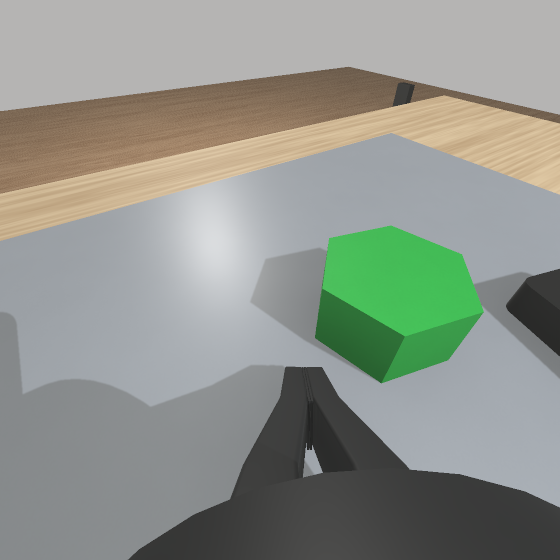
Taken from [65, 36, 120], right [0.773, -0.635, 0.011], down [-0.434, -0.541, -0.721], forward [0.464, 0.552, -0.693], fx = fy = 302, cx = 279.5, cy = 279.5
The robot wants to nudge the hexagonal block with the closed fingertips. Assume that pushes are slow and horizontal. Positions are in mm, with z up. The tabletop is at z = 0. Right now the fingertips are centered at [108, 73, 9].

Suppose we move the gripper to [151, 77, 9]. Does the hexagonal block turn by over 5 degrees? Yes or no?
No

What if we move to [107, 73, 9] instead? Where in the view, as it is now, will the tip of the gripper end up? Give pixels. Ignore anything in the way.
[301, 388]

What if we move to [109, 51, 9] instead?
[347, 430]

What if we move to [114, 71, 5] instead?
[316, 386]

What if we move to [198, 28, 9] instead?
[522, 340]
